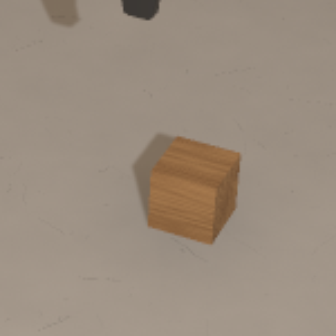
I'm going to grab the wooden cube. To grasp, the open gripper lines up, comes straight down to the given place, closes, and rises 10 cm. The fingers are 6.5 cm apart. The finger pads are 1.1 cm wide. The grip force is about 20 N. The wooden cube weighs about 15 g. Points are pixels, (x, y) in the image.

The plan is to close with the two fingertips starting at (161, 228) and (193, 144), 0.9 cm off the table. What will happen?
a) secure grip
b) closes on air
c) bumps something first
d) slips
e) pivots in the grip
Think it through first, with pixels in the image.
Way in: clear.
The fingers overlap it by 2.0 cm from their tips.
Width at the pads: 3.0 cm
Once gripped, the pads press on it about 5° from head-on.
Weight: about 15 g
Center of mass: (194, 190), 1.0 cm horizontally from the middle of where it's gripped
The pads can hold that.
Answer: a
